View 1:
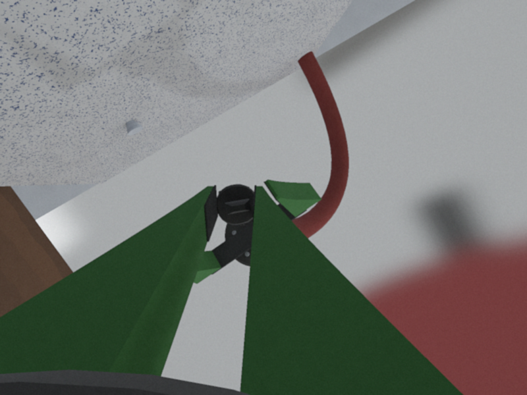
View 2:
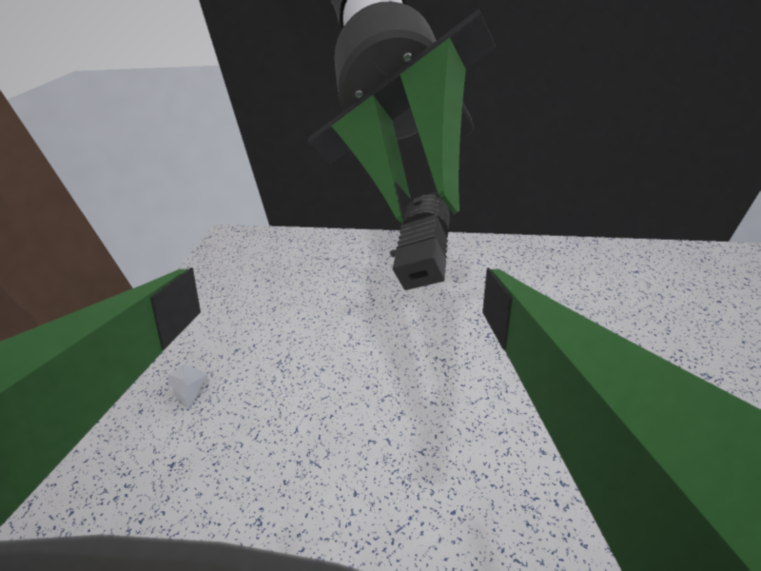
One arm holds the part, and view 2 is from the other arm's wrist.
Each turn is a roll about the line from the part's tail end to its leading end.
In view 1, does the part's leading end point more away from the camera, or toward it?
Away

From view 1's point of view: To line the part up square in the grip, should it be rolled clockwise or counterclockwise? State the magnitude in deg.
Clockwise, 9°
